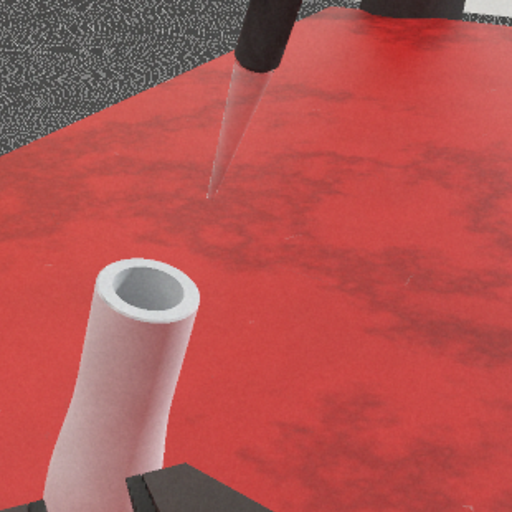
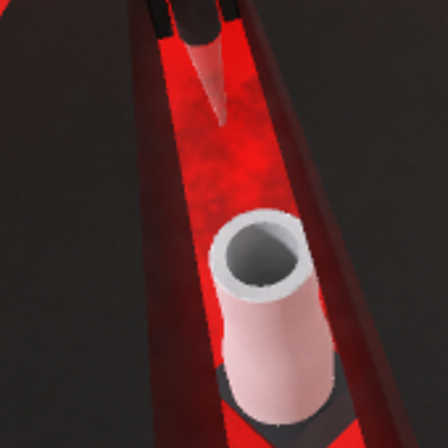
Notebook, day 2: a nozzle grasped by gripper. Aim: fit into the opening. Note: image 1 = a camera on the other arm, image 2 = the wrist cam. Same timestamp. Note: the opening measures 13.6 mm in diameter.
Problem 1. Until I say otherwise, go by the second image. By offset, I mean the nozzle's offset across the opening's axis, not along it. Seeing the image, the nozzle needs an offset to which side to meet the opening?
The right

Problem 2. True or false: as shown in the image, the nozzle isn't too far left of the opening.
False

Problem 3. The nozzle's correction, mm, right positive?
2.6 mm

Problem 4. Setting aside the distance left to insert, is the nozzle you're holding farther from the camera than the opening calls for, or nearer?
Farther

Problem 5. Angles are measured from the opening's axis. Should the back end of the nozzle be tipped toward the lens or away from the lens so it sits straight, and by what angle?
Toward the lens, 3°

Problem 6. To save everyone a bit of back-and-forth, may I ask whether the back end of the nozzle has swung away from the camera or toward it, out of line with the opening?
Away

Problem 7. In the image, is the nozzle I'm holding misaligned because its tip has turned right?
Yes

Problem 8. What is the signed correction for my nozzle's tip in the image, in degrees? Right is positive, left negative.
-2°

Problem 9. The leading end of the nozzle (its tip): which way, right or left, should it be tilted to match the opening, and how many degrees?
Left, 2°
